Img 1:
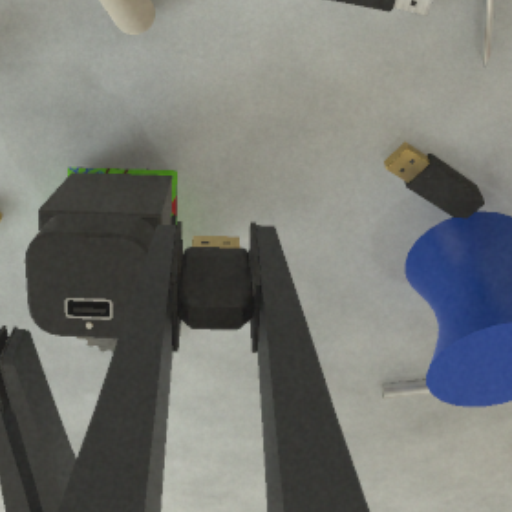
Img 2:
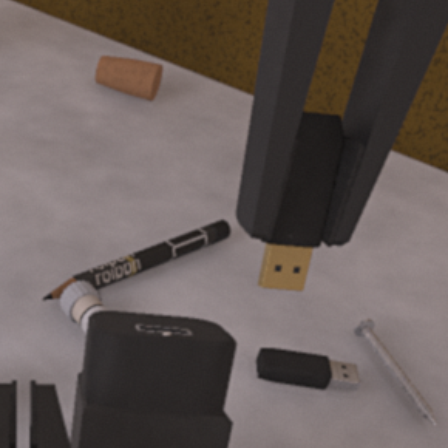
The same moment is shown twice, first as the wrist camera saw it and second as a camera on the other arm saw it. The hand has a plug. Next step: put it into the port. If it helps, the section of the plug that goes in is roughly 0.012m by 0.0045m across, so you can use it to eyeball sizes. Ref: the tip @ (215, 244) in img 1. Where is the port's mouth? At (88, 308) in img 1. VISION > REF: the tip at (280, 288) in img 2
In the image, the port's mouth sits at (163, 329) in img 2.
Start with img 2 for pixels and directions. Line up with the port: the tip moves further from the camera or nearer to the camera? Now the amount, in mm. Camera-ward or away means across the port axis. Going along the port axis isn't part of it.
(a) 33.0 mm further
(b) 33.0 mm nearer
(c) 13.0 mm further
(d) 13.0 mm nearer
b
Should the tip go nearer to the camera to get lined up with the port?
Yes
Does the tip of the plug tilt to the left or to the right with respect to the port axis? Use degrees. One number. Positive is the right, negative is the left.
0
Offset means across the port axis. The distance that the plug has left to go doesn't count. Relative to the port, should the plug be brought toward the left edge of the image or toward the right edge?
It should be brought toward the left edge.
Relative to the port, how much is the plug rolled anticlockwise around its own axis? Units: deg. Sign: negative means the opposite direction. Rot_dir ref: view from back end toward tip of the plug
+2
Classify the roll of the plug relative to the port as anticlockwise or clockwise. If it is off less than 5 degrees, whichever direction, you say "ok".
ok
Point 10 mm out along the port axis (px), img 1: (82, 323)
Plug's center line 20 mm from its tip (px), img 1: (215, 272)
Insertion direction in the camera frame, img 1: [-0.01, -0.39, 0.92]
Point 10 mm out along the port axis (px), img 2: (169, 290)
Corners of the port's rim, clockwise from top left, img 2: (138, 325), (185, 330), (189, 334), (140, 329)
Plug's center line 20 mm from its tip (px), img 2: (296, 214)
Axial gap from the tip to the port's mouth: 9.8 mm
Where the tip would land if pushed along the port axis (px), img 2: (272, 322)
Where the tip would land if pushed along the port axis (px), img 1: (216, 232)
